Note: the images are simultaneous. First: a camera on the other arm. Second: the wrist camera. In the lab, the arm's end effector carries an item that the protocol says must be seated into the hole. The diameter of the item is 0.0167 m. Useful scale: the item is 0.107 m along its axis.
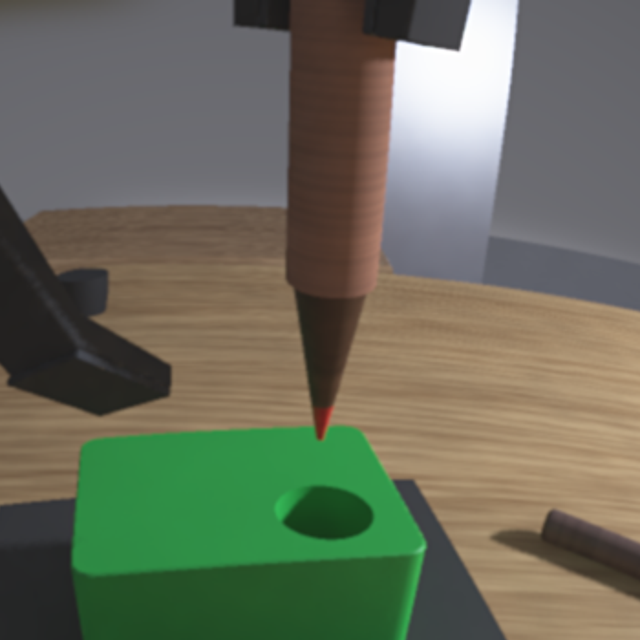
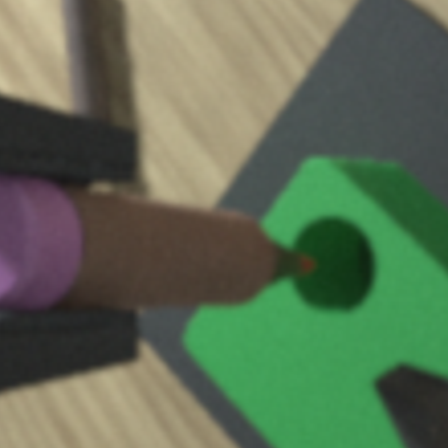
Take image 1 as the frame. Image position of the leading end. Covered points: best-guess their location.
[319, 438]
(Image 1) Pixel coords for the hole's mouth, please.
[324, 511]
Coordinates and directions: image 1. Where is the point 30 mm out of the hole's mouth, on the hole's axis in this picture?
[336, 396]
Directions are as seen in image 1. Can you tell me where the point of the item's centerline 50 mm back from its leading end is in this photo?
[334, 216]
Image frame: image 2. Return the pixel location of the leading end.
[309, 265]
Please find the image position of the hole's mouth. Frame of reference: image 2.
[331, 265]
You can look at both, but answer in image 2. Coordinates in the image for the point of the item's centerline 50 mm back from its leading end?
[199, 257]
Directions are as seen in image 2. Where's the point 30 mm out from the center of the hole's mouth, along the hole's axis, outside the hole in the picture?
[263, 273]
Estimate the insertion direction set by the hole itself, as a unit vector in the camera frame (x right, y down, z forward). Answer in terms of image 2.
[0.55, -0.04, 0.84]
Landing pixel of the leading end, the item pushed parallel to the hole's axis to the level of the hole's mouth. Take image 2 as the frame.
[358, 259]
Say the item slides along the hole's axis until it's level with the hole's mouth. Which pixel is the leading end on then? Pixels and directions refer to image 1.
[312, 525]
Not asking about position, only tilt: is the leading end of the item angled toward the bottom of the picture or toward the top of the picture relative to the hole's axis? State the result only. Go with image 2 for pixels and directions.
down
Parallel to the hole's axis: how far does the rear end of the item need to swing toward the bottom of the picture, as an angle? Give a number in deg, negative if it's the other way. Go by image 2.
4
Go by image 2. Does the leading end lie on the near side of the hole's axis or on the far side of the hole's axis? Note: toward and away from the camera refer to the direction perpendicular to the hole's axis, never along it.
near side
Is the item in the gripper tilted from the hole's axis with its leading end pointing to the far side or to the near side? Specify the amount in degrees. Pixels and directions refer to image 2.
far side, 9 degrees
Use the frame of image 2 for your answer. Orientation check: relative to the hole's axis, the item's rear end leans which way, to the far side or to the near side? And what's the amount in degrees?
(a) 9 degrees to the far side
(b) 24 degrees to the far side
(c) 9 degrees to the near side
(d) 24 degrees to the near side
c
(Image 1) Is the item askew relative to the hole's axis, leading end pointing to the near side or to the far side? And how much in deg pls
far side, 9 degrees
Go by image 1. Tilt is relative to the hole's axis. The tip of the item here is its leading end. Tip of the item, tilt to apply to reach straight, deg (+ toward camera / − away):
9°
